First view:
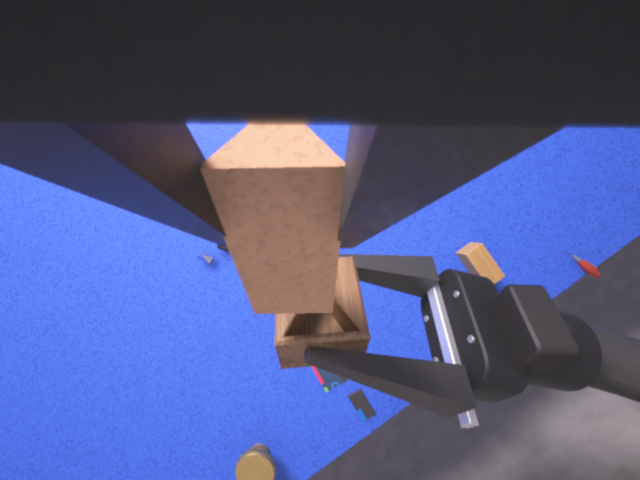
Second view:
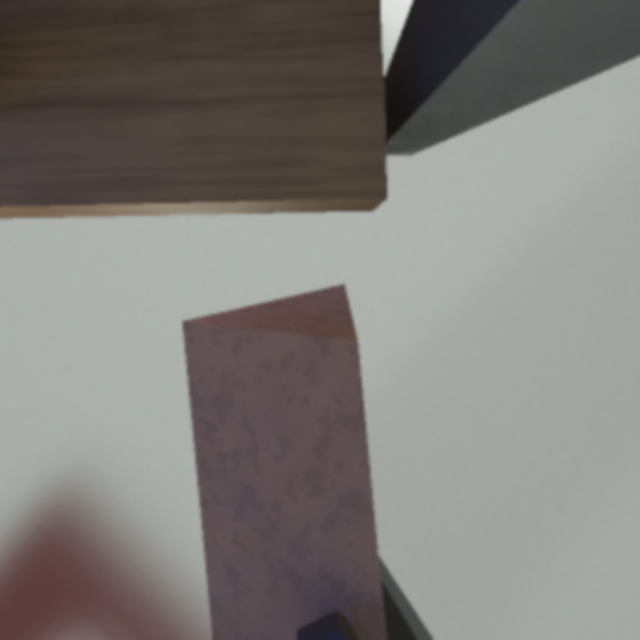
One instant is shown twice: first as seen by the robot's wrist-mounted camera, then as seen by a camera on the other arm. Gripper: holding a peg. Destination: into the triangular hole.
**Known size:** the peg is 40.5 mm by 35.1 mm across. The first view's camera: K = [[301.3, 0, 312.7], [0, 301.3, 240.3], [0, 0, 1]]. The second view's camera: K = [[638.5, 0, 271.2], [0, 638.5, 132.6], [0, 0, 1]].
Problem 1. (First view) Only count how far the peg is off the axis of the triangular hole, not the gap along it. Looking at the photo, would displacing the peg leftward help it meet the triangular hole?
No
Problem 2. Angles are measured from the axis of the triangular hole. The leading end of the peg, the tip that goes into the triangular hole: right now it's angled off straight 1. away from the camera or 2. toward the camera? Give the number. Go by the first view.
1
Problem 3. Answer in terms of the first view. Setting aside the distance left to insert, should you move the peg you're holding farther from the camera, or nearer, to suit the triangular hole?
Farther
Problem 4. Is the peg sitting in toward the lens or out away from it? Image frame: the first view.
in
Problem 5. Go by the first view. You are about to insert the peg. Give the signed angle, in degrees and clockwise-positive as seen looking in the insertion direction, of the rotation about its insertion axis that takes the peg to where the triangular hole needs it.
-3°
